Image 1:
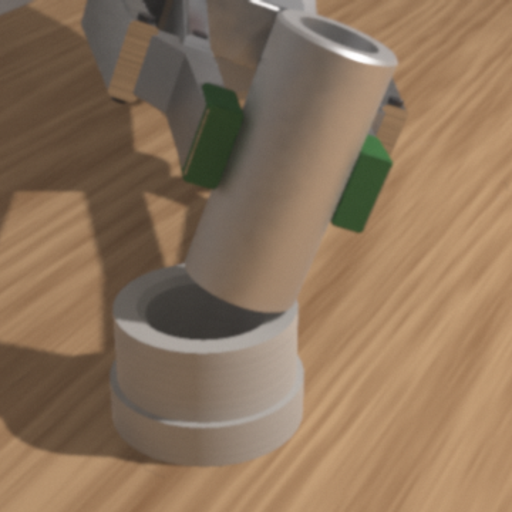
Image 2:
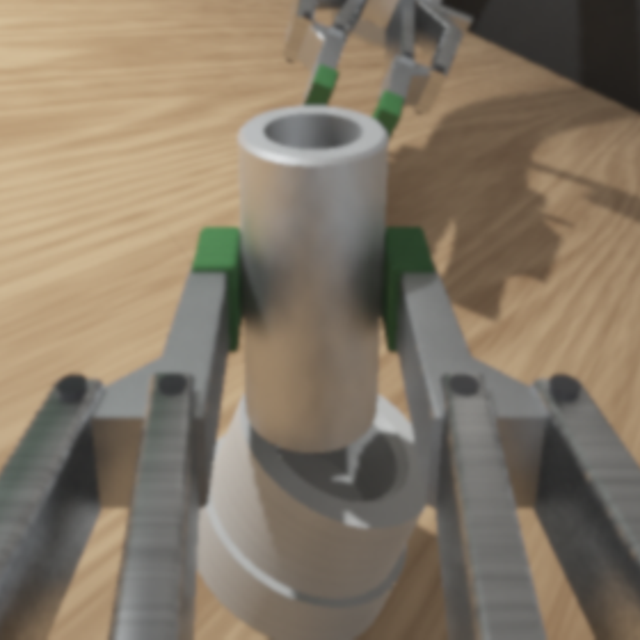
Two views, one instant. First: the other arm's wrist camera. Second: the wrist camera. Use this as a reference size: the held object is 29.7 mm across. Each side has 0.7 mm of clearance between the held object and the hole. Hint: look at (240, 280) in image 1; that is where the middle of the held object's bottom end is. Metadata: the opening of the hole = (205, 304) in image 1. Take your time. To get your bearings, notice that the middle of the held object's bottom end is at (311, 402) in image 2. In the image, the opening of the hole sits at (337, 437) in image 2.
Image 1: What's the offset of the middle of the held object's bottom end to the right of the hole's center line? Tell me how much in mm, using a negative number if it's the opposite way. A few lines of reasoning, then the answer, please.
Bottom at (240, 280), hole at (205, 304)
Gap along the axis ≈ 6.6 mm
Pushed straight in, it lands at (240, 303)
Its miss has a component of 34.7 px to the right
Scale that way ≈ 3.91 px/mm
Offset = 34.7 / 3.91 = 8.9 mm
So: +8.9

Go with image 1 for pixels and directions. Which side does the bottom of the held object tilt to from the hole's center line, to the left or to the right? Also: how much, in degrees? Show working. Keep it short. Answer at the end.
Bottom at (240, 280)
50 mm back along its center line: (313, 99)
If it were straight, that would be at (239, 90)
The difference has a component of 74.4 px to the right
At about 4.29 px/mm, that's 74.4 / 4.29 = 17.3 mm
Its back end leans asin(17.3 / 50) = 20° that way, so its bottom points to the left
So: Left, 20°

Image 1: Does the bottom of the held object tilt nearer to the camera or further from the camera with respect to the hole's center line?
Nearer
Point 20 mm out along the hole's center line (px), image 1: (204, 234)
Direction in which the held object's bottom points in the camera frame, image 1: [-0.35, 0.83, 0.43]
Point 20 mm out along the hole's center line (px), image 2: (370, 368)
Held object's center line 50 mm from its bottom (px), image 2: (312, 203)
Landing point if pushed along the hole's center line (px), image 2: (300, 425)

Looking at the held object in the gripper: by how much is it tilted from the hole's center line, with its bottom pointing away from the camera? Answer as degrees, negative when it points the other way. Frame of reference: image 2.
+8
